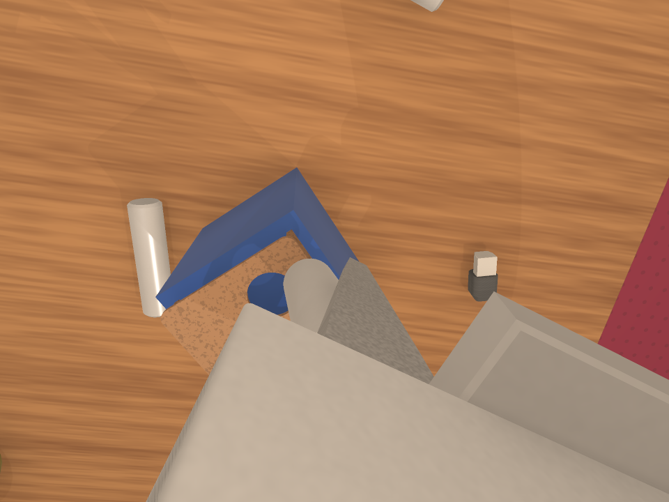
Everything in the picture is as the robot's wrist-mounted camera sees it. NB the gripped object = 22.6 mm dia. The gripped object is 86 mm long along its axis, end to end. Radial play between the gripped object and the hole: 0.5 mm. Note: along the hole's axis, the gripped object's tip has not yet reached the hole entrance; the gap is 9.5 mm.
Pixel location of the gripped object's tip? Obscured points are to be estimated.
(308, 282)
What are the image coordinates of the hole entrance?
(272, 295)
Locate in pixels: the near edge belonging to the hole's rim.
(273, 272)
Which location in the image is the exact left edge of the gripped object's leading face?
(287, 281)
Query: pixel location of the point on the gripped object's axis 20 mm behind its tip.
(314, 294)
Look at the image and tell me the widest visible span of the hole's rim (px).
51
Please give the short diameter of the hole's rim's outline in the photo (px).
45
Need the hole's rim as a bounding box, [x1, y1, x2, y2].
[246, 272, 297, 317]
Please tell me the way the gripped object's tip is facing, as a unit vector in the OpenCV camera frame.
[-0.16, -0.17, 0.97]
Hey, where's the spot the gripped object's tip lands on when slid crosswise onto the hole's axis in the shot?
(270, 305)
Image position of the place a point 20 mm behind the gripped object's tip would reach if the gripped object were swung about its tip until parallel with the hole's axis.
(309, 304)
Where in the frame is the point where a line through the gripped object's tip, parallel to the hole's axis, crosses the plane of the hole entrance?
(308, 273)
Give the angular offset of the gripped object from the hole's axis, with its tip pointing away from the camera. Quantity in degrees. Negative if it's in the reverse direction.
11
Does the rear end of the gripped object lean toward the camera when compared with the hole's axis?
yes
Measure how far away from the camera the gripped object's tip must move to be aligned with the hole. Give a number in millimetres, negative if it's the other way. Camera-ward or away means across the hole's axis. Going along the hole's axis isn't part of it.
12
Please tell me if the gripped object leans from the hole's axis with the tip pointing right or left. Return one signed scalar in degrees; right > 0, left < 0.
-5
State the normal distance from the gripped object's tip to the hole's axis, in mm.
20
